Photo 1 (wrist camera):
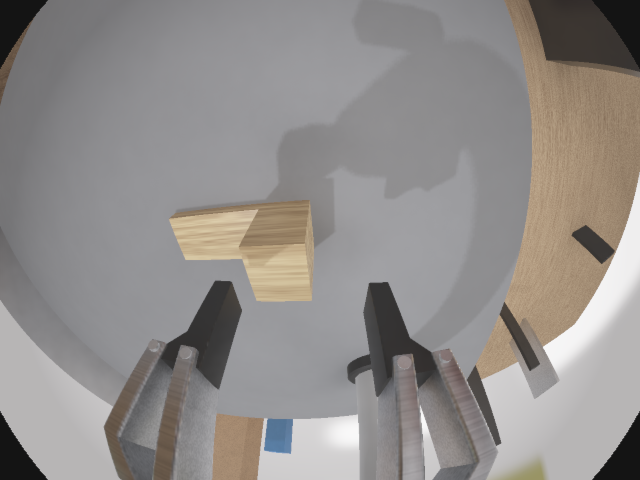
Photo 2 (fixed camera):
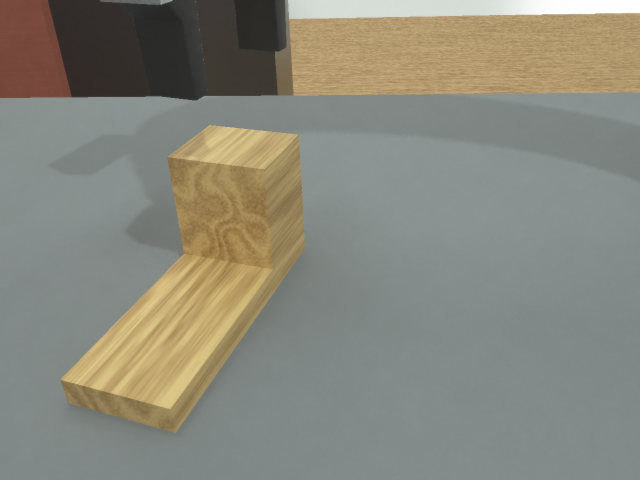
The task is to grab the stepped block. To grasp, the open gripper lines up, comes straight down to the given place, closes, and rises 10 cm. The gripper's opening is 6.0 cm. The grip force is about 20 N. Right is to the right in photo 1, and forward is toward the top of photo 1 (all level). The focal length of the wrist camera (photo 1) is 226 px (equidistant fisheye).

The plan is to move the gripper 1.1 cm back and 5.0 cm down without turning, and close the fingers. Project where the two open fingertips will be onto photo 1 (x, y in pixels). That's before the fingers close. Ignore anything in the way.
[261, 252] and [351, 252]

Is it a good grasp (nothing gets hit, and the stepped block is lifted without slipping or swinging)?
No

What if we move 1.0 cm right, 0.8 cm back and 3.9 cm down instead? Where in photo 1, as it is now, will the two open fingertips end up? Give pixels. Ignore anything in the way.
[273, 260] and [371, 260]

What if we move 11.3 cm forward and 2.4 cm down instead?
[222, 38] and [374, 29]

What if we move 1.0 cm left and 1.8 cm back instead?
[229, 318] and [342, 323]

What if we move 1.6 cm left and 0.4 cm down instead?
[210, 289] and [330, 293]

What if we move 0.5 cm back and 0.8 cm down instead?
[243, 292] and [362, 293]

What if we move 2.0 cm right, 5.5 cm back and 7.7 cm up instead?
[279, 477] and [401, 471]

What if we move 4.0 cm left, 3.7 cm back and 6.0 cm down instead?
[223, 271] and [295, 272]
